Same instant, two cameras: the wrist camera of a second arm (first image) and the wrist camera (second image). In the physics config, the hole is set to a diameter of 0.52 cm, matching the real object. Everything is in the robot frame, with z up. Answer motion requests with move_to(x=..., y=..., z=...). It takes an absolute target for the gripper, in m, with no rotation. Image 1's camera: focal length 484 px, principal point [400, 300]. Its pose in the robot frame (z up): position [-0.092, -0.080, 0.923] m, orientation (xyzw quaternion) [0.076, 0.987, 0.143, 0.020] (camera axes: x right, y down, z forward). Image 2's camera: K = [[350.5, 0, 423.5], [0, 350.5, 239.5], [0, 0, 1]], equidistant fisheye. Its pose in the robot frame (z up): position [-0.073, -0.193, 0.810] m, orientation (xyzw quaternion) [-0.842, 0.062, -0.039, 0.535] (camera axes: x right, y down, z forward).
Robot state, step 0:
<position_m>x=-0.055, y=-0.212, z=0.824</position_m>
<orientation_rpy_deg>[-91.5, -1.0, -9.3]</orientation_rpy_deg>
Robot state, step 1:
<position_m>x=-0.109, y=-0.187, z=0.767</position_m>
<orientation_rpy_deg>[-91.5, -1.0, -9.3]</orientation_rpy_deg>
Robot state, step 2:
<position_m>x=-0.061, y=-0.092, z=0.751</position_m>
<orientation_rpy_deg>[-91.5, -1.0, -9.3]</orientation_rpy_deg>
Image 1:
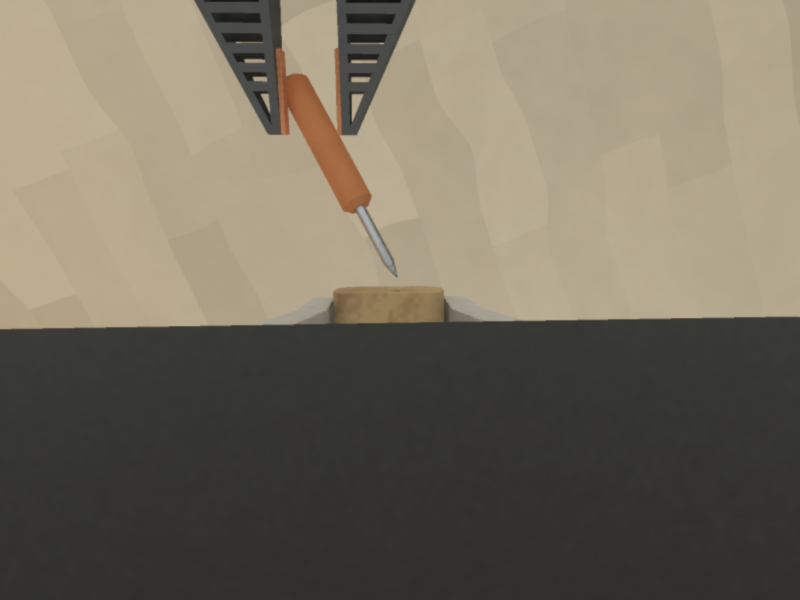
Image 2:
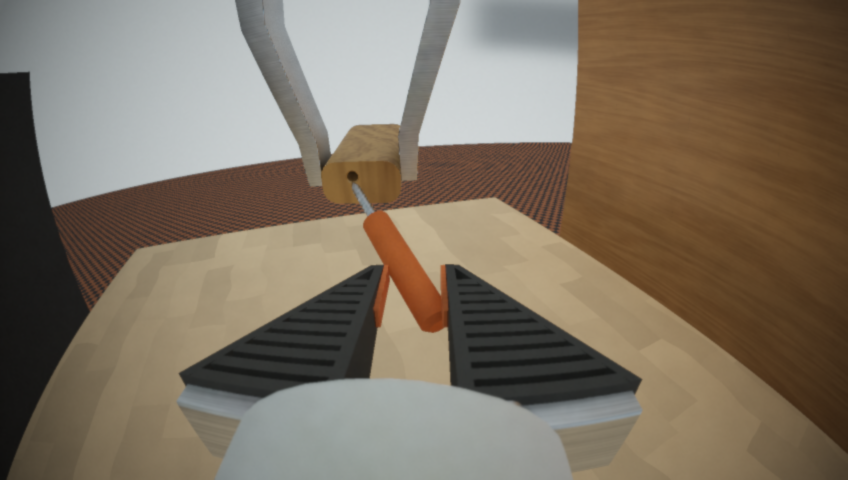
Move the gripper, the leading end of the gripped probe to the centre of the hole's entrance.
move_to(x=-0.061, y=-0.088, z=0.752)
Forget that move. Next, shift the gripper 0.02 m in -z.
move_to(x=-0.061, y=-0.092, z=0.731)
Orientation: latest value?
[-91.5, -1.0, -9.3]
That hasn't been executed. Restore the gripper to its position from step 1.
move_to(x=-0.109, y=-0.187, z=0.767)
